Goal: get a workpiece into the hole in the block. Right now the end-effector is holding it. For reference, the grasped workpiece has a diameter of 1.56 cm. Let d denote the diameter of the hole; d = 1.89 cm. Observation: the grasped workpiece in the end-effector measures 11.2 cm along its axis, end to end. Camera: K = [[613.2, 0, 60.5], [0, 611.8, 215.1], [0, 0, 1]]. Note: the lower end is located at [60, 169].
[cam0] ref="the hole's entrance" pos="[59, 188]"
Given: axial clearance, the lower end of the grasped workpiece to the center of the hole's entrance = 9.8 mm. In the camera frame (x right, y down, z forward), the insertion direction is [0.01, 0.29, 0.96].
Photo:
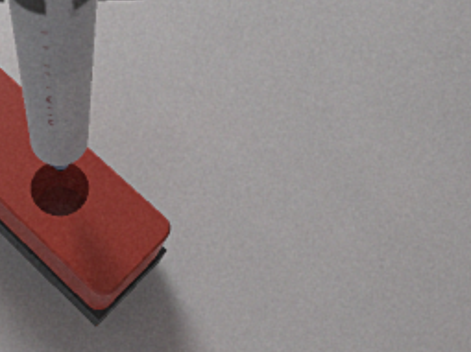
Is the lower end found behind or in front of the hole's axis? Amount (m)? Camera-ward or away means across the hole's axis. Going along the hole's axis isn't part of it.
Behind, 0.0026 m
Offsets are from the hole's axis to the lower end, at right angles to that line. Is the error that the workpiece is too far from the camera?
Yes
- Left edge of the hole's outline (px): [30, 188]
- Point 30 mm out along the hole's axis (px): [58, 151]
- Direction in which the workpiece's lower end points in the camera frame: [0.02, 0.29, 0.96]
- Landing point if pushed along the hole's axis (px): [60, 180]
